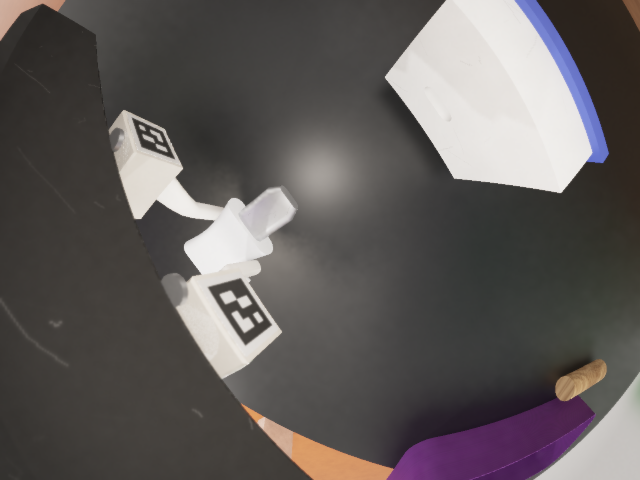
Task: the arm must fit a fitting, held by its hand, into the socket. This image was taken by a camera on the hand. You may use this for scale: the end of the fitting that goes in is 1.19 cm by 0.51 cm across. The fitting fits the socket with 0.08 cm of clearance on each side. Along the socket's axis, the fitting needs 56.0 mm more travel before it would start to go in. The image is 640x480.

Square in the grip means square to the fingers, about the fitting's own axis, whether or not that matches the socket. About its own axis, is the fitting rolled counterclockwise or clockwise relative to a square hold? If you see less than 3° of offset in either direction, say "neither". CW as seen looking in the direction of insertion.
Clockwise
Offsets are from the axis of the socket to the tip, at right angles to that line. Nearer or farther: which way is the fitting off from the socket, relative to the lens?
Nearer
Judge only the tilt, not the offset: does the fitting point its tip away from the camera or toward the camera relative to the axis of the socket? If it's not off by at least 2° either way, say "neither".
Toward
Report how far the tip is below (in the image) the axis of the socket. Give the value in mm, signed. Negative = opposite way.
-3.8
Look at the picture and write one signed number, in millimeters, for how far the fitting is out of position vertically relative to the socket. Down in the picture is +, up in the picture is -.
-3.8 mm
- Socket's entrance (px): (437, 104)
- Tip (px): (289, 197)
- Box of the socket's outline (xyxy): [424, 86, 451, 121]
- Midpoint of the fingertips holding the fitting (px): (239, 240)
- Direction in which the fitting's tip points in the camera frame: [0.78, -0.46, -0.43]
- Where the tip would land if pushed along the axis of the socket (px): (435, 91)
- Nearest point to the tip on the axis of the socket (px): (298, 206)
